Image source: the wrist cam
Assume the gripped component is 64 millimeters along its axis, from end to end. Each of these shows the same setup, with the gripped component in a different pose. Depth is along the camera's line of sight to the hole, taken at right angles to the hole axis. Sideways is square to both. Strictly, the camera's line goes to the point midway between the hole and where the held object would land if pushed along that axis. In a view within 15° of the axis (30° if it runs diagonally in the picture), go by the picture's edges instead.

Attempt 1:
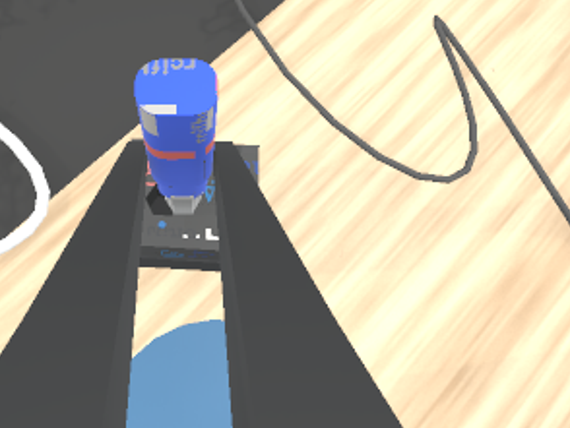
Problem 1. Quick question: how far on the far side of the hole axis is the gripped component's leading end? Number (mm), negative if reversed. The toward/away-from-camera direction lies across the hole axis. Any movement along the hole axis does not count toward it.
-0.3
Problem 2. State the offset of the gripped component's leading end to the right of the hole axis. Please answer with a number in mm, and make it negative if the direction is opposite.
5.5
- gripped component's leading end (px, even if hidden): (183, 199)
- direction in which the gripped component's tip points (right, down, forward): [0.02, 0.39, 0.92]

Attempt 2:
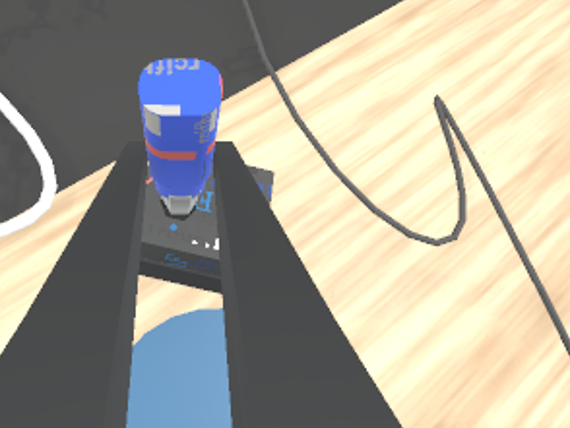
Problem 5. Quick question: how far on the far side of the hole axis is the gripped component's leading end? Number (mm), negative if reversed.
0.0
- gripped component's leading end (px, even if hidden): (180, 199)
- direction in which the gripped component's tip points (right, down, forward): [0.00, 0.39, 0.92]

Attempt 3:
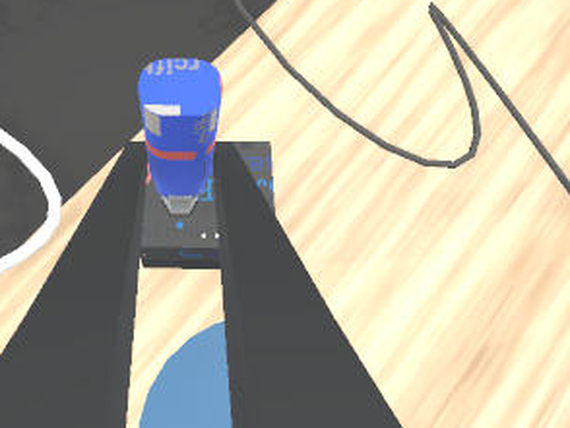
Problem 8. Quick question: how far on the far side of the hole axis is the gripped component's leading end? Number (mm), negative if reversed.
0.0
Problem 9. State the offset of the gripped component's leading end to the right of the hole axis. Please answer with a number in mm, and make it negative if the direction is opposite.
0.0
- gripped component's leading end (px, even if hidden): (180, 199)
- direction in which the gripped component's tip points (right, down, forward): [0.00, 0.39, 0.92]

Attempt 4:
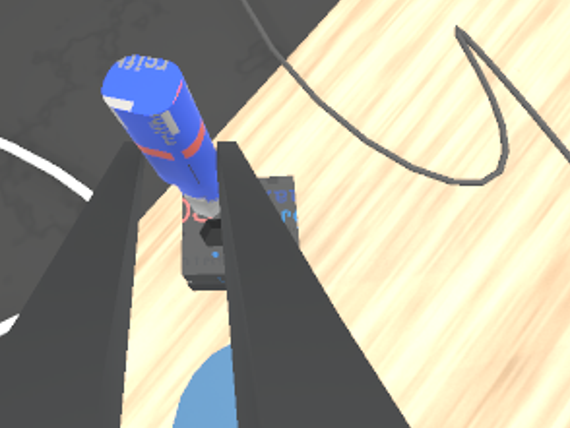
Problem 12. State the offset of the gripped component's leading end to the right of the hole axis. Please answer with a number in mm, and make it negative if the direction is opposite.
1.9
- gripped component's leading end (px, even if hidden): (209, 201)
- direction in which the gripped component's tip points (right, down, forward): [0.24, 0.41, 0.88]
